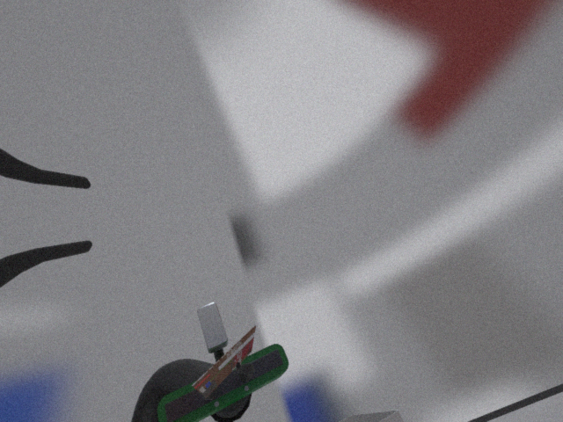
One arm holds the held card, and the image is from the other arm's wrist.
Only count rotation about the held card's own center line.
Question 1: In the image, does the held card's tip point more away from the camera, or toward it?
Toward

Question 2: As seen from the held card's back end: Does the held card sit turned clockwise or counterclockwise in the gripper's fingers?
Clockwise

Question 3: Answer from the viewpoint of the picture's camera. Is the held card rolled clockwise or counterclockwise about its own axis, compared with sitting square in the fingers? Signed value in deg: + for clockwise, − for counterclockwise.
-20

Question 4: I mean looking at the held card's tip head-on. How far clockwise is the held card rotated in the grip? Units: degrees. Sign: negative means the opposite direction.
-20
